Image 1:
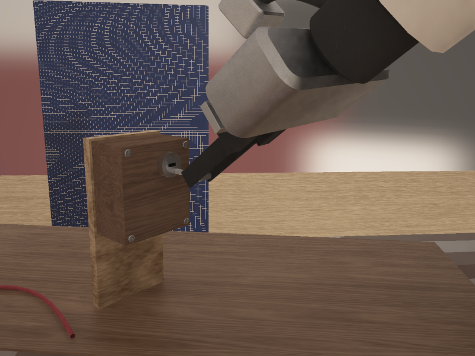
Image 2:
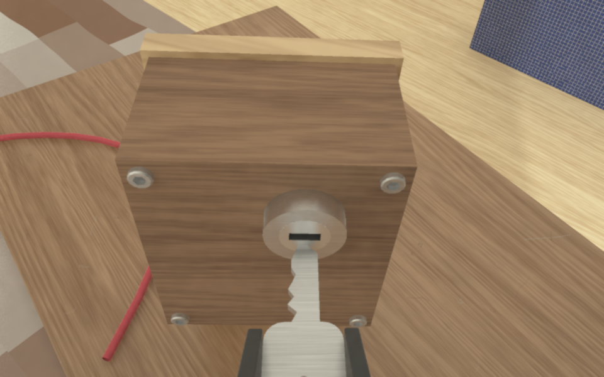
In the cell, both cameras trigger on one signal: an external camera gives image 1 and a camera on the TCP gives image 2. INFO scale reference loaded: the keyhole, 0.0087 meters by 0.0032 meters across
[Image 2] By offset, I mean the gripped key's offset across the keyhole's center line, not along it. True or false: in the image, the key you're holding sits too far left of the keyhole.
True

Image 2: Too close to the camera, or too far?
Too far.

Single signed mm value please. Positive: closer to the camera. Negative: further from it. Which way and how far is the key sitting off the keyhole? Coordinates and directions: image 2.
-5
